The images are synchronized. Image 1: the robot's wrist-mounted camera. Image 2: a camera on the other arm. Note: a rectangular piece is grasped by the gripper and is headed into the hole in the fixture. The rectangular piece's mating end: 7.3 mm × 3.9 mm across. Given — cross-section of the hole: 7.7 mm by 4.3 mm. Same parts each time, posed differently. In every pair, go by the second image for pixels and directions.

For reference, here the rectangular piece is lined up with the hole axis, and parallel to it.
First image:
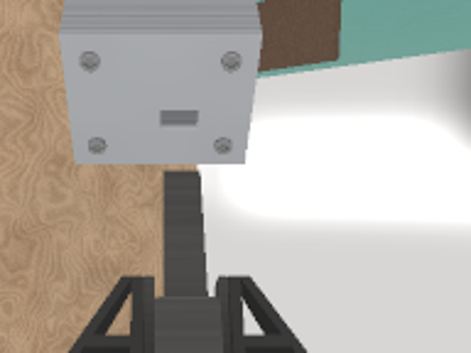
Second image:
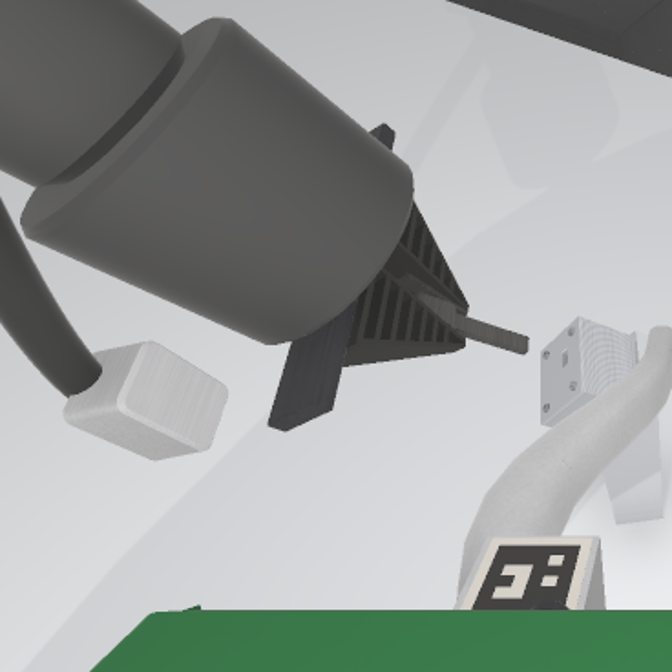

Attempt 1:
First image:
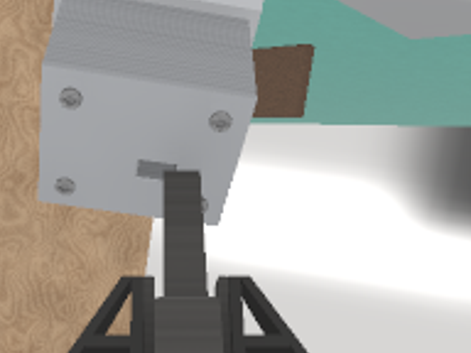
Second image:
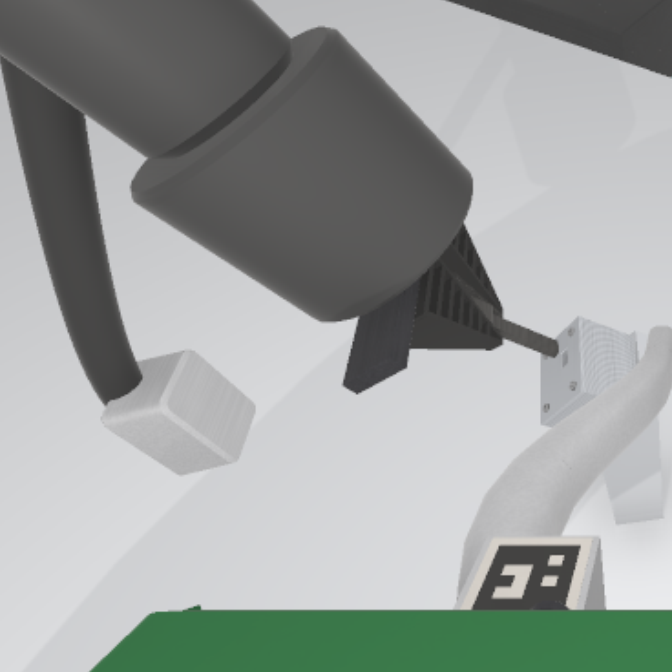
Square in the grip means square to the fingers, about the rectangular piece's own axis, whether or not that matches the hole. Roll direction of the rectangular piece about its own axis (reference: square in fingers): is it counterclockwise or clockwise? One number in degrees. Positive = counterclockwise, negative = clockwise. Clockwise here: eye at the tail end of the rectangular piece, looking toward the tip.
0
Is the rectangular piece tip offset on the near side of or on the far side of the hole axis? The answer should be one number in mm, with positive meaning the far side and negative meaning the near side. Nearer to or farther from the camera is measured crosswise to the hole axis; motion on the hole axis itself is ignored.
4.4
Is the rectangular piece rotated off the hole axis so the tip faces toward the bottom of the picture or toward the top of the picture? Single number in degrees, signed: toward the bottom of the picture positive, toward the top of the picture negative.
4

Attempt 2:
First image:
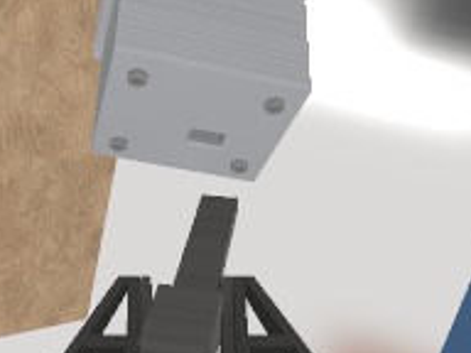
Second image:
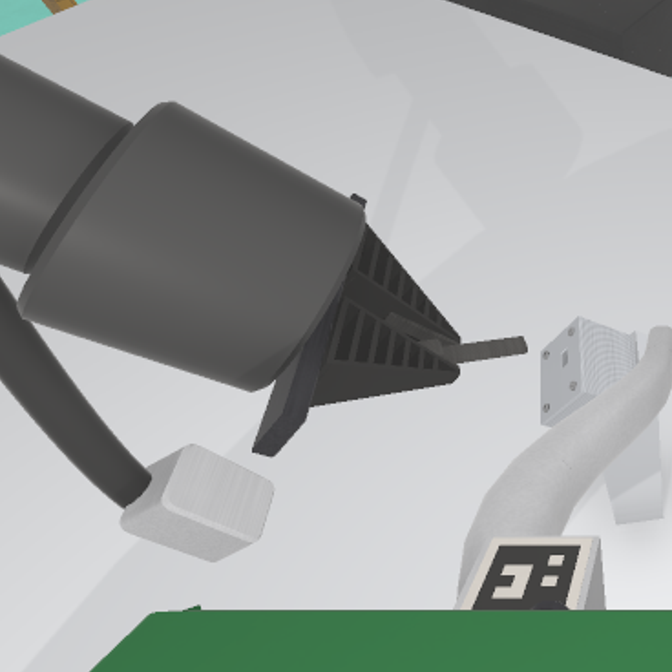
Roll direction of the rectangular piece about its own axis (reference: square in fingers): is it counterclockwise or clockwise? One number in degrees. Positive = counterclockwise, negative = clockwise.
2
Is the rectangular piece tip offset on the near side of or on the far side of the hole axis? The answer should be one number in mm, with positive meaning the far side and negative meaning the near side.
3.4
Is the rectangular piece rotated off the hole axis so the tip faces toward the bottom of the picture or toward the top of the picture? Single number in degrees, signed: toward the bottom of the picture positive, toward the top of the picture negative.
-26

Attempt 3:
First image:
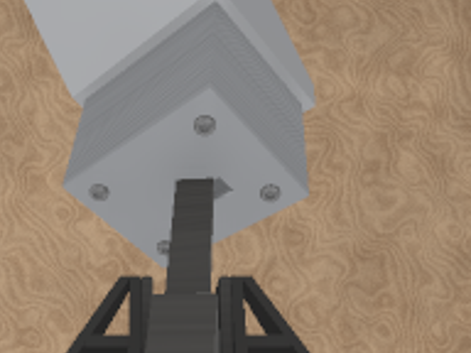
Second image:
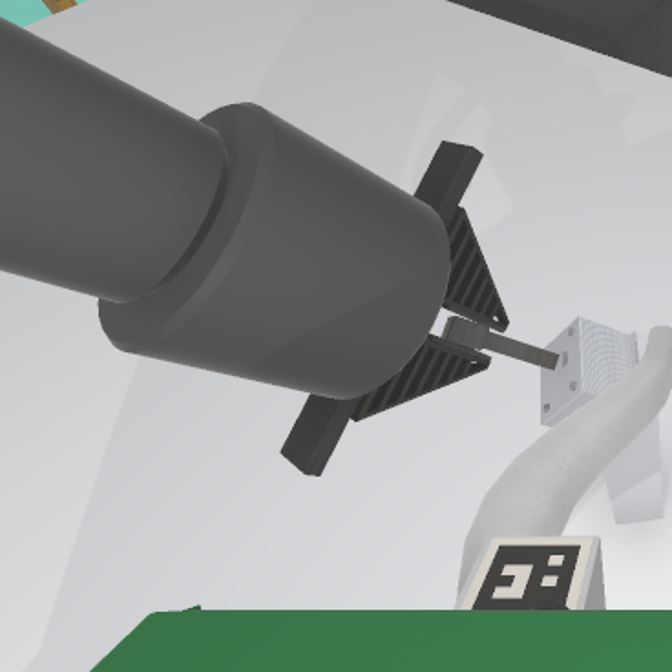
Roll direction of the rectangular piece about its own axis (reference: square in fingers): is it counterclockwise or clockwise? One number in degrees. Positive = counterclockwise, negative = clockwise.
7
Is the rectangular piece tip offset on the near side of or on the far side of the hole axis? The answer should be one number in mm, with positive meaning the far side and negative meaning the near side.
3.4
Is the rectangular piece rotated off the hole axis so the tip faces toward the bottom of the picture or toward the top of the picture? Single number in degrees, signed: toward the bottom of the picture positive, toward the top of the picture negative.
1
